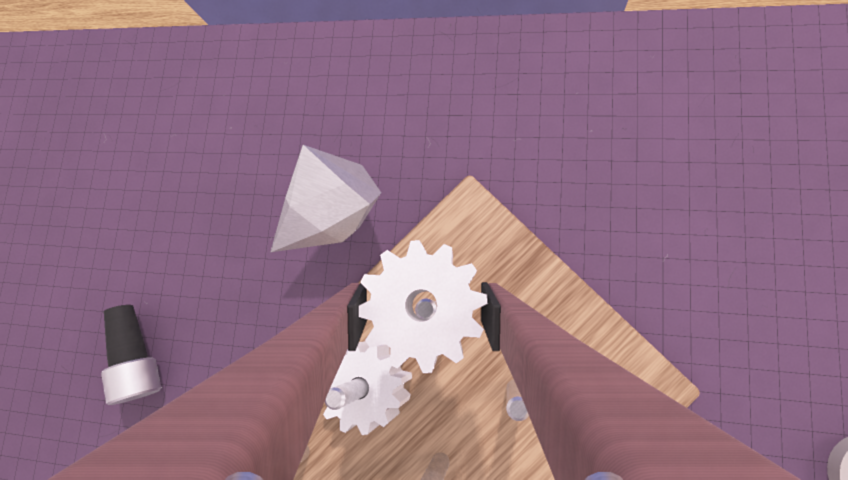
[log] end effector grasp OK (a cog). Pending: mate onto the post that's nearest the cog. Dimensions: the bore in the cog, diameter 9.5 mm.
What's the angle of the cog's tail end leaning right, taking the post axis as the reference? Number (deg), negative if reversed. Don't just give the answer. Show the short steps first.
Leading end at (426,305)
20 mm back along its center line: (421,305)
If it were straight, that would be at (415,303)
The difference has a component of 6.1 px right
At about 3.28 px/mm, that's 6.1 / 3.28 = 1.9 mm
Its tail end leans asin(1.9 / 20) = 5° that way, so its leading end points left
Final answer: 5
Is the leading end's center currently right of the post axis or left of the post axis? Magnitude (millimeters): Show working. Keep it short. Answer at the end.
Leading end at (426,305), post at (425,309)
Gap along the axis ≈ 14.0 mm
Pushed straight on, it lands at (432,307)
Its miss has a component of 7.2 px right
Scale that way ≈ 2.67 px/mm
Offset = 7.2 / 2.67 = 2.7 mm
Final answer: Right, 2.7 mm
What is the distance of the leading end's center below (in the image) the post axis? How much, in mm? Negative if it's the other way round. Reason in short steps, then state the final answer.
Leading end at (426,305), post at (425,309)
Gap along the axis ≈ 14.0 mm
Pushed straight on, it lands at (432,307)
Its miss has a component of 2.4 px up in the image
Scale that way ≈ 2.73 px/mm
Offset = 2.4 / 2.73 = 0.9 mm
Final answer: -0.9
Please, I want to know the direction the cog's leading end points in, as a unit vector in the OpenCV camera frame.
[0.07, 0.14, 0.99]
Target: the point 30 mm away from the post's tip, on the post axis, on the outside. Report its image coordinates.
(409,306)
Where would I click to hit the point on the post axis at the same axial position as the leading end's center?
(418,308)
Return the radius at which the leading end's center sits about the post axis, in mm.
2.8 mm
